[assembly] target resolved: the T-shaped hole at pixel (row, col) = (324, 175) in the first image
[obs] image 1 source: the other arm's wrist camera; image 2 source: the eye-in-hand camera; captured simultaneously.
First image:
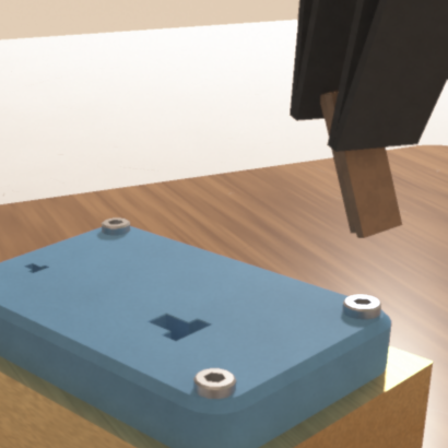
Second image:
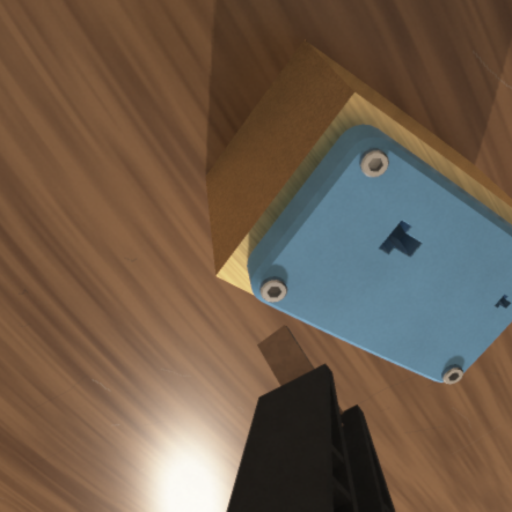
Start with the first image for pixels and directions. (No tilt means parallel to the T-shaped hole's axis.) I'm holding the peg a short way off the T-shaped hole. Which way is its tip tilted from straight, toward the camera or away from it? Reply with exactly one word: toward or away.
toward
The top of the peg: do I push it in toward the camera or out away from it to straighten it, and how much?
In toward the camera, 10 degrees
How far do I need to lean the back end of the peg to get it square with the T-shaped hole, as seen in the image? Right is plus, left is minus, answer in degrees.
16°
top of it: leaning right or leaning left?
left
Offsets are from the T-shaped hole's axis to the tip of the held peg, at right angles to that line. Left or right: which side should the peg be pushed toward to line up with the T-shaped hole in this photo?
left
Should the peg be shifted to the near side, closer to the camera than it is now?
Yes
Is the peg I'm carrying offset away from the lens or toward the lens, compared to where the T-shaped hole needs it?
It's offset away from the lens.
